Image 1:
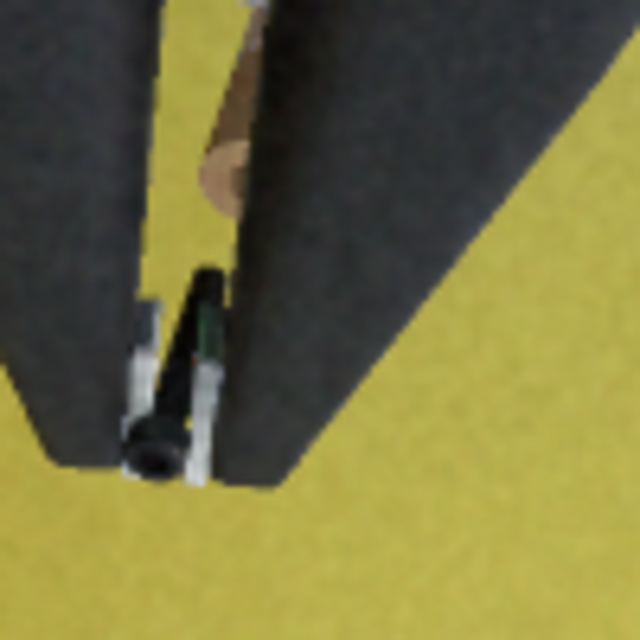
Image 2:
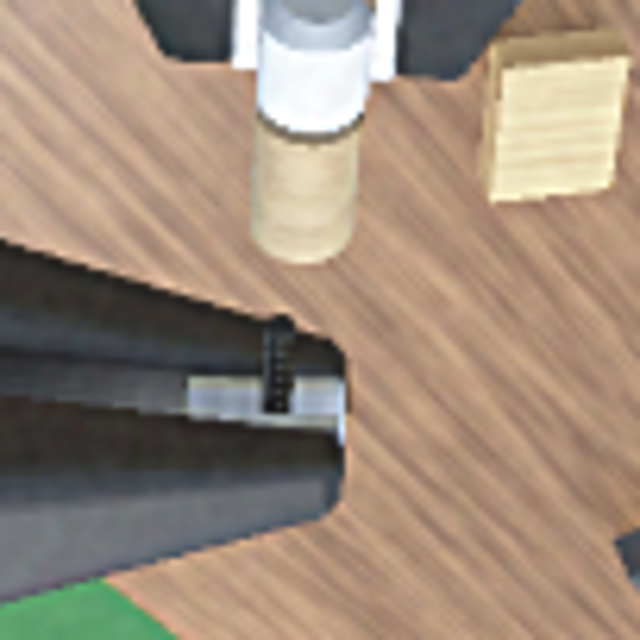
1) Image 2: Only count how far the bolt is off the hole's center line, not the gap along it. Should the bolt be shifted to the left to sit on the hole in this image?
No
